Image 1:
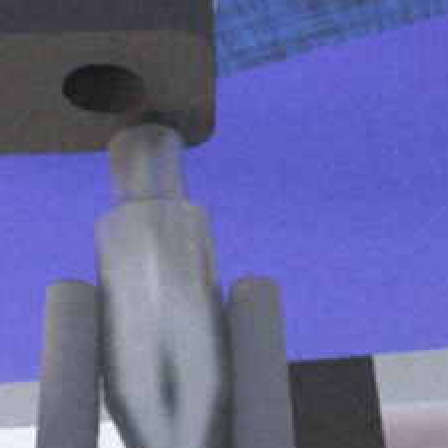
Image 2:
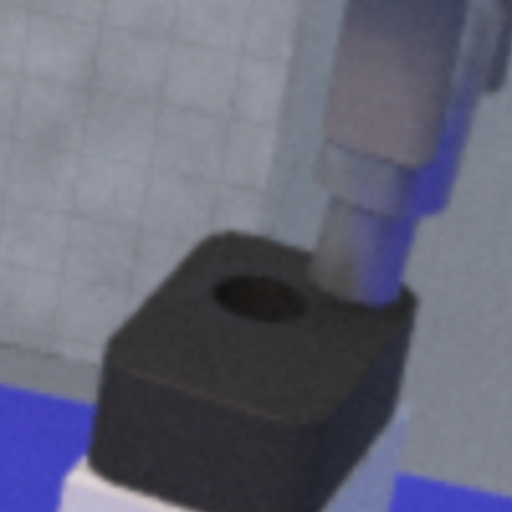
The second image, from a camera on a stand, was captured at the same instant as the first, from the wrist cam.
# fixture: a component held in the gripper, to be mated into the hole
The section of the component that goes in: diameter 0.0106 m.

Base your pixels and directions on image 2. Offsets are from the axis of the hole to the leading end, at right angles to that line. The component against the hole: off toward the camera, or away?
away

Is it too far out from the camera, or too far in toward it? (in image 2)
Too far out from the camera, 2.4 mm.

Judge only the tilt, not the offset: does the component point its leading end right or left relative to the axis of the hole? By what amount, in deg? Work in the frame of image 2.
Left, 4°

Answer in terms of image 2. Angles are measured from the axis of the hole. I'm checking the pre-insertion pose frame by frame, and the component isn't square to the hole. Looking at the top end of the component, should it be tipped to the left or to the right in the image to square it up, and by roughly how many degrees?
To the left, about 4°

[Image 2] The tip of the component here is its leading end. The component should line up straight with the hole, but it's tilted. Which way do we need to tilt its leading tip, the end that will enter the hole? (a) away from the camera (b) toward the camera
a

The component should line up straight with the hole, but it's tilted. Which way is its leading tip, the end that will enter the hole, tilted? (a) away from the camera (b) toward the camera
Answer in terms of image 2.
b
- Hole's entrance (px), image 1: (103, 89)
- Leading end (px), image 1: (145, 134)
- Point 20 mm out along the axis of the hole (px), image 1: (98, 225)
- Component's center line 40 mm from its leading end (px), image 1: (172, 426)
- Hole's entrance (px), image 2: (259, 298)
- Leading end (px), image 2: (349, 294)
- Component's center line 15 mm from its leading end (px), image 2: (383, 177)
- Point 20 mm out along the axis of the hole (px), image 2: (289, 144)
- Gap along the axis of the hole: 1.4 mm
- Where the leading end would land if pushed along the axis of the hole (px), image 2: (347, 305)
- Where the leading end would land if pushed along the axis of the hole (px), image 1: (145, 126)
